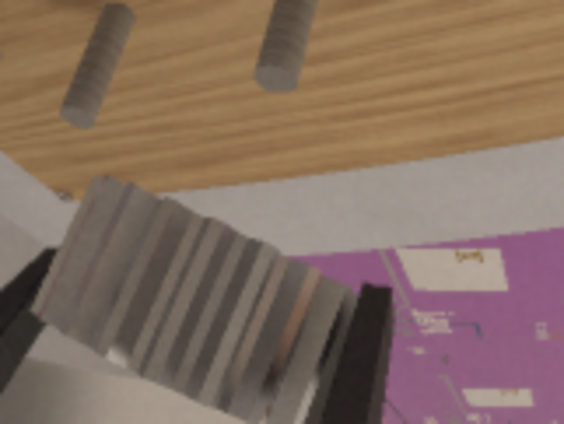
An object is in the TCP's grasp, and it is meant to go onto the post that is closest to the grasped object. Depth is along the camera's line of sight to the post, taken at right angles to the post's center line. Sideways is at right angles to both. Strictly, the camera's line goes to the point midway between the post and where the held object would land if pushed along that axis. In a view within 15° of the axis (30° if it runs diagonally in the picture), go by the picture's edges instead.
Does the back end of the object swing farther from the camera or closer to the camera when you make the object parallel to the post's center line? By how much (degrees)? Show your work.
If it were straight, the object would be seen about 68° from end-on
It's seen about 83° from end-on
Its back end leans 83 - 68 = 15° farther from the camera, so its leading end points closer to the camera
So: closer, 15°
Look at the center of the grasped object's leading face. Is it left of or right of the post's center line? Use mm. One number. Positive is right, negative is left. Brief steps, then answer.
Leading end at [232, 250], post at [275, 79]
Gap along the axis ≈ 34.9 mm
Pushed straight on, it lands at [274, 76]
Its miss has a component of 1.4 px left
Scale that way ≈ 5.45 px/mm
Offset = 1.4 / 5.45 = 0.3 mm
So: -0.3
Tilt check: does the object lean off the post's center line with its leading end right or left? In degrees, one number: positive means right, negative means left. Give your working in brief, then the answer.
Leading end at [232, 250]
20 mm back along its center line: [184, 363]
If it were straight, that would be at [208, 368]
The difference has a component of 24.9 px left
At about 6.59 px/mm, that's 24.9 / 6.59 = 3.8 mm
Its back end leans asin(3.8 / 20) = 11° that way, so its leading end points right
So: 11
